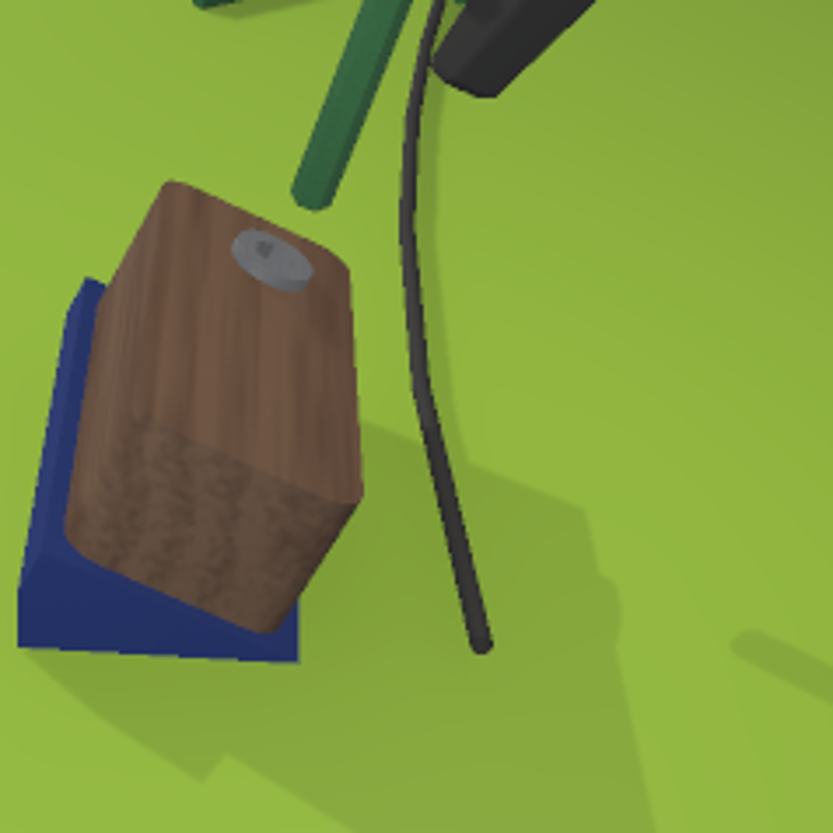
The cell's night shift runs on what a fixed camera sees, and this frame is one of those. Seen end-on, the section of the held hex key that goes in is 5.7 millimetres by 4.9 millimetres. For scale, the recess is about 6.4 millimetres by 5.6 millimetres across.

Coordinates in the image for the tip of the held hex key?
[309, 200]
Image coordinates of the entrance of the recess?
[275, 254]
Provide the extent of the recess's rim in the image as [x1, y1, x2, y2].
[256, 241, 294, 268]
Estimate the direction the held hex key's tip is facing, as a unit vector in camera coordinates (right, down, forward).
[-0.24, 0.75, 0.61]
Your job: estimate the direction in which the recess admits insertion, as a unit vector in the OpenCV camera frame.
[-0.42, 0.78, 0.46]
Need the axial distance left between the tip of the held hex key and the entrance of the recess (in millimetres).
6.8 mm
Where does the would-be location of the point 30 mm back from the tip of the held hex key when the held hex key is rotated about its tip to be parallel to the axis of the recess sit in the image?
[422, 5]
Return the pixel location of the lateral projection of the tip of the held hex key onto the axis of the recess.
[300, 212]
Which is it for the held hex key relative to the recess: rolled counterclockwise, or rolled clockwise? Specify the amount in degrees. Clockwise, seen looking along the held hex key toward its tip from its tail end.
Unclear from this view: probably between 0° and 38° counterclockwise. A closer look or another angle would help.
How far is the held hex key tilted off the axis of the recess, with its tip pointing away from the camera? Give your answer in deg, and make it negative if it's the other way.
+11
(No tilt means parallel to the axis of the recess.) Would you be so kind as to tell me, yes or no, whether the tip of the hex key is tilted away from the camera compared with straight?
Yes
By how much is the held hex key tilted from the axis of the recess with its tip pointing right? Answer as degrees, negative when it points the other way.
+7
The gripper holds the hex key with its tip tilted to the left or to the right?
The tip is tilted to the right.
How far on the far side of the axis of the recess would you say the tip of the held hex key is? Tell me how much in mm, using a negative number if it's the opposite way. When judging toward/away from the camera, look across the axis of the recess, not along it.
+5.1
